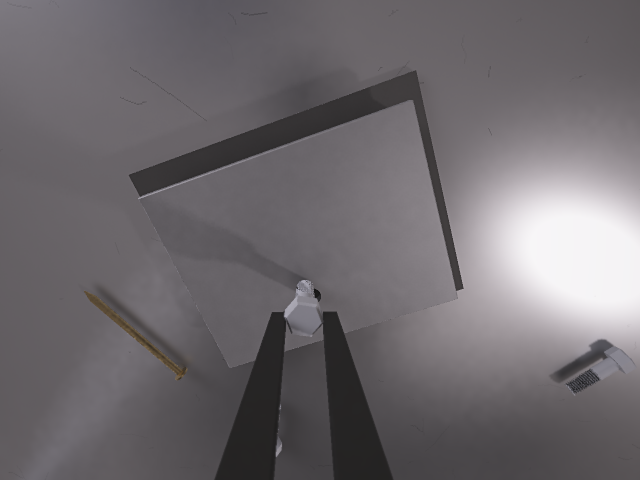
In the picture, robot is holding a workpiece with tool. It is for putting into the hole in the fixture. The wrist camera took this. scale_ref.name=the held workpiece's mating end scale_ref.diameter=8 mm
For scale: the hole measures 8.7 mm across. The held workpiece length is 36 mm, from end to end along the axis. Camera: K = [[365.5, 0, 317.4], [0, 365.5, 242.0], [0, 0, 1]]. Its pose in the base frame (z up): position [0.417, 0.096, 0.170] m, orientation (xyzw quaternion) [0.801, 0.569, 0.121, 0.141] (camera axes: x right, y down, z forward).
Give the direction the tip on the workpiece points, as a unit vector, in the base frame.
[0.16, -0.05, -0.99]
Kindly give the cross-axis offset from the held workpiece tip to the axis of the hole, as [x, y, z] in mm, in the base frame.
[5.6, 1.1, 0.0]
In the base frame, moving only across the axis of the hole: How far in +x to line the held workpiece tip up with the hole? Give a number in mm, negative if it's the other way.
5.6
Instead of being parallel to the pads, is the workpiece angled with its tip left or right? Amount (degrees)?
1° right
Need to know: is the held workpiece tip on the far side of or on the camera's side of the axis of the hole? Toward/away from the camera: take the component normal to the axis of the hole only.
camera's side
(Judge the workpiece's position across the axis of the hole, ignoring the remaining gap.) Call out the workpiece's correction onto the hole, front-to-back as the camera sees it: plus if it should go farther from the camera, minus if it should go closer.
+5.0 mm
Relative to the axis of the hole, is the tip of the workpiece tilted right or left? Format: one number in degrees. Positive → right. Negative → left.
0
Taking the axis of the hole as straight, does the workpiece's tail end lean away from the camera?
no
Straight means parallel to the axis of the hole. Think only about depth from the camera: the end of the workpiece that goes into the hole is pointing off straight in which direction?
Away from the camera
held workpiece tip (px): (305, 287)
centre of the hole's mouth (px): (311, 296)
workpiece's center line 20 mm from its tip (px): (304, 304)
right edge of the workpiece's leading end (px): (313, 287)
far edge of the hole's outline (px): (311, 304)
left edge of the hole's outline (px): (302, 296)
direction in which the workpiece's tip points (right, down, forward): [-0.02, -0.20, 0.98]
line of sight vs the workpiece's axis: 19°
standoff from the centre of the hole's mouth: 0.8 mm
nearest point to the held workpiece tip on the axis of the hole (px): (311, 297)
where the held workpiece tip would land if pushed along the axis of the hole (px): (305, 287)
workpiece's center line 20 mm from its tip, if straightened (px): (305, 312)
